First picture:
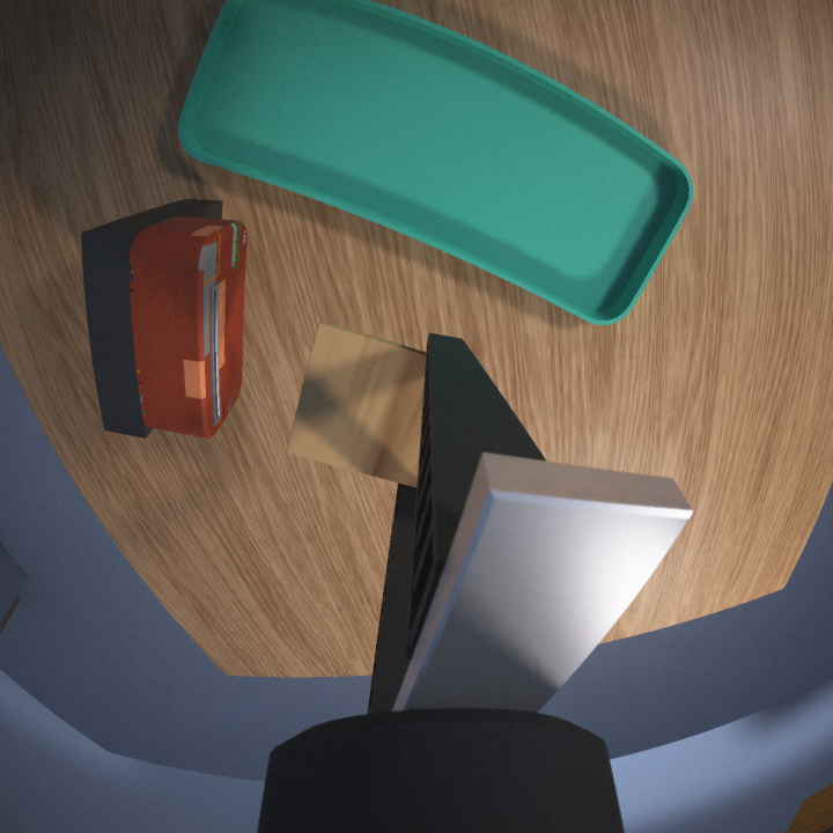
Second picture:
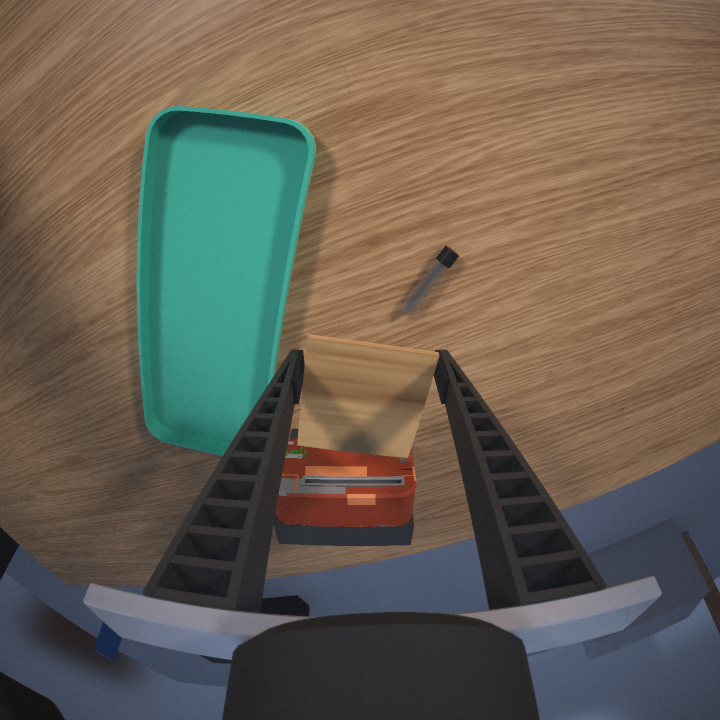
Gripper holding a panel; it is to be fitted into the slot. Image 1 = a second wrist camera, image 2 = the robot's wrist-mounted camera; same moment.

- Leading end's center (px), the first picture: (301, 390)
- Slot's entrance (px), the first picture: (215, 358)
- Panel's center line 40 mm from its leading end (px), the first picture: (411, 422)
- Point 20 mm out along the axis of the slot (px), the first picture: (265, 365)
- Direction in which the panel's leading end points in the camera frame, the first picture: [-0.94, -0.27, -0.18]
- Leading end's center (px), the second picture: (353, 450)
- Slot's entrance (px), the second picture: (353, 480)
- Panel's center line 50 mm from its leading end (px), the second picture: (371, 361)
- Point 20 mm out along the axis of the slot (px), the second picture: (352, 455)
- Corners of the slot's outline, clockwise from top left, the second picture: (305, 478), (400, 478), (401, 482), (305, 482)
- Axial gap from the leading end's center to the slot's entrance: 36.6 mm
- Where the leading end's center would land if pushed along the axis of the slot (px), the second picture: (353, 499)
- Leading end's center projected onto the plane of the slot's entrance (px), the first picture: (202, 375)

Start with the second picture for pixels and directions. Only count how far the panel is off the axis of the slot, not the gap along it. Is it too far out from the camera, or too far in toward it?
Too far in toward the camera, 13.4 mm.

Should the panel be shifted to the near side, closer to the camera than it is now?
No

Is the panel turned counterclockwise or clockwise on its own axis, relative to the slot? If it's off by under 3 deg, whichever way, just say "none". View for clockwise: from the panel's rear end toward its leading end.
none

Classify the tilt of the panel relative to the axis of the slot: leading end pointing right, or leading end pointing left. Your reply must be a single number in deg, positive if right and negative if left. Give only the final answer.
-9

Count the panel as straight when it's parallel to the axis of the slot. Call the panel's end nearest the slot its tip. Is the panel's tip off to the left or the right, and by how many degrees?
The left, 9°

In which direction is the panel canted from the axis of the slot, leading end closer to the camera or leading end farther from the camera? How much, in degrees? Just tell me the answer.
Closer, 1 deg
